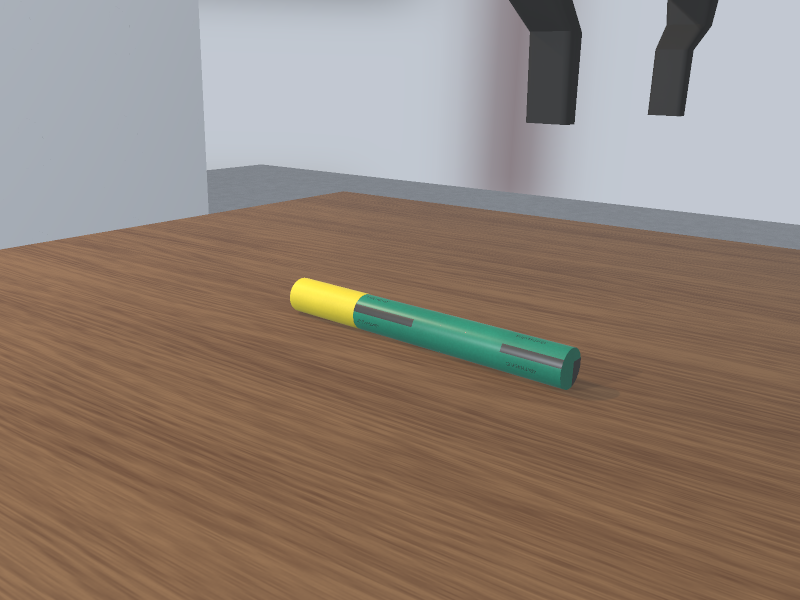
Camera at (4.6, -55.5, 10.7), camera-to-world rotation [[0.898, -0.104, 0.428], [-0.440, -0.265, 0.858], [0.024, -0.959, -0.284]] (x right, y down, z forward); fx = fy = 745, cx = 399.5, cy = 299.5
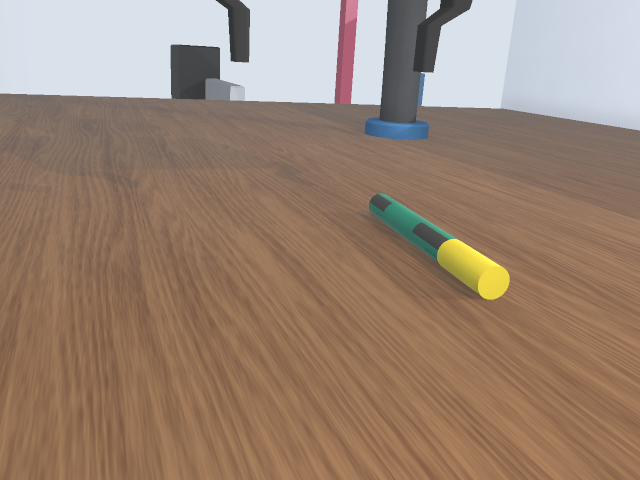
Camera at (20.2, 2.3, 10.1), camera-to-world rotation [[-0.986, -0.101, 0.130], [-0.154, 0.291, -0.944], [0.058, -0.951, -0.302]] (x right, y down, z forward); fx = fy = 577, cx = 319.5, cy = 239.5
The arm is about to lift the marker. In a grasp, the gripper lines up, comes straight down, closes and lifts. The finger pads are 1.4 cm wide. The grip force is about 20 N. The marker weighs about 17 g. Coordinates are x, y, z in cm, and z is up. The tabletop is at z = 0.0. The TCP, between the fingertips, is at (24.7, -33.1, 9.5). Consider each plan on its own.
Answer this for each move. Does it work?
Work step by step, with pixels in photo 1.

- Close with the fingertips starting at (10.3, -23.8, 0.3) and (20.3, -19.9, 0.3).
Open fingertips: (193, 322) and (367, 280)
Their height above the table: 0.3 cm
Way in: clear.
Between the pads: nothing. They close 0.3 cm to the side of it.
Answer: No.

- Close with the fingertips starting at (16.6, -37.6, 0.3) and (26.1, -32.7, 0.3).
Open fingertips: (484, 427) and (613, 340)
Their height above the table: 0.3 cm
Way in: clear.
The fingers overlap it by 1.3 cm from their tips.
Width at the pads: 1.5 cm
Once gripped, the pads press on it head-on.
Weight: about 17 g
Center of mass: (417, 326), 6.6 cm horizontally from the middle of where it's gripped
The pads can hold that.
Answer: Yes.

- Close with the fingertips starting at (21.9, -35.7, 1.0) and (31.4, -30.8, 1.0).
Open fingertips: (582, 361) and (673, 298)
Their height above the table: 1.0 cm
Way in: a finger hits the marker at (572, 349).
Answer: No.
